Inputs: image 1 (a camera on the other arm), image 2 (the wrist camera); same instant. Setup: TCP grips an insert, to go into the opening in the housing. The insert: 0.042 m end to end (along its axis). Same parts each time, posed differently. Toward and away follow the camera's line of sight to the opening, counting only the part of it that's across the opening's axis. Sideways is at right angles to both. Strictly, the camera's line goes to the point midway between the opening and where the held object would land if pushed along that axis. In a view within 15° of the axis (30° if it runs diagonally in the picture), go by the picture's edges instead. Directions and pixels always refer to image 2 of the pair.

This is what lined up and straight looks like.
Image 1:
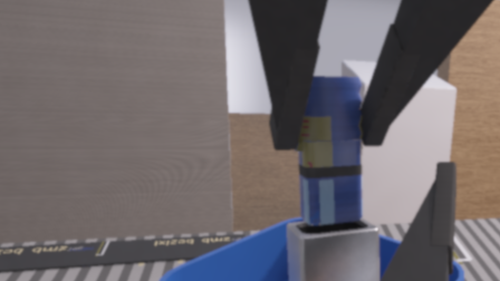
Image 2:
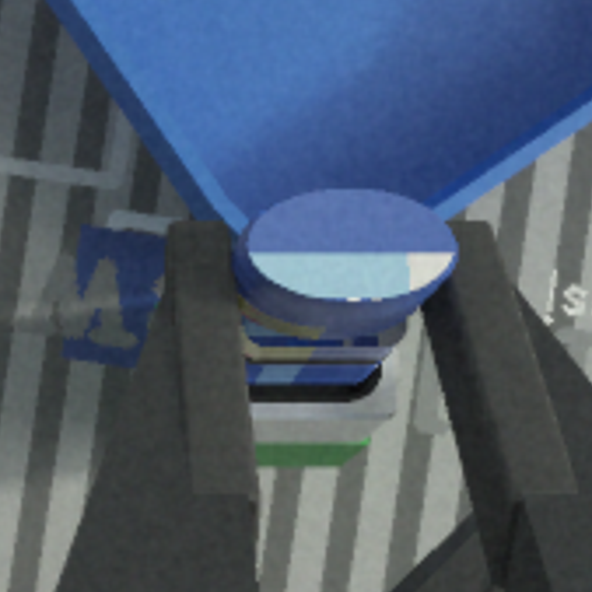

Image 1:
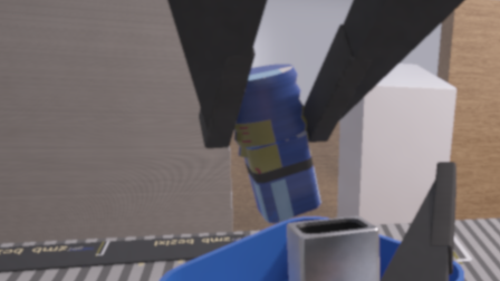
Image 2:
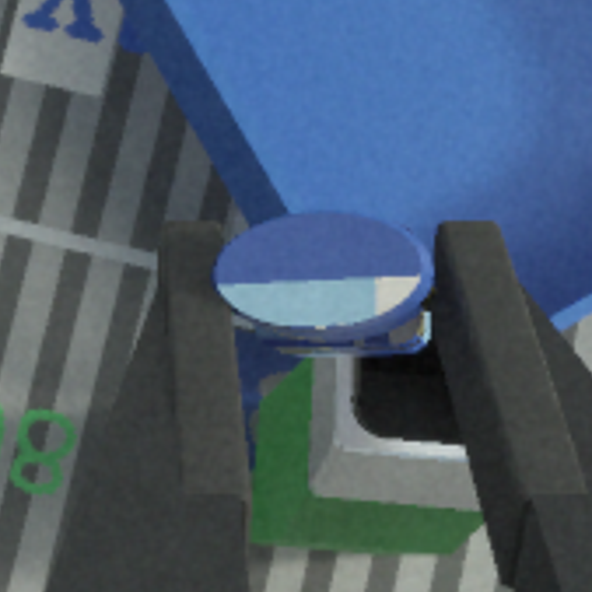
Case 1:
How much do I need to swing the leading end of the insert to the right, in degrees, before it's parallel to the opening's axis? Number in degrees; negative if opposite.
-4

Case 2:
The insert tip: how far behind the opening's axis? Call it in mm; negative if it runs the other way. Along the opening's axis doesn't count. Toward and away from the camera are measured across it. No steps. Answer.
1

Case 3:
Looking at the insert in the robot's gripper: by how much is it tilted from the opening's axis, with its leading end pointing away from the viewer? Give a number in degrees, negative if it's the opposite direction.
20

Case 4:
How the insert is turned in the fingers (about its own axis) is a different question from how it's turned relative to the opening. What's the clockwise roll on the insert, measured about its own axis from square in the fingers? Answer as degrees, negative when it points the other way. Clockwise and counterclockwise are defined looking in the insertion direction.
-2
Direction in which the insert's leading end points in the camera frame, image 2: [0.23, 0.08, 0.97]
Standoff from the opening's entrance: 5 mm
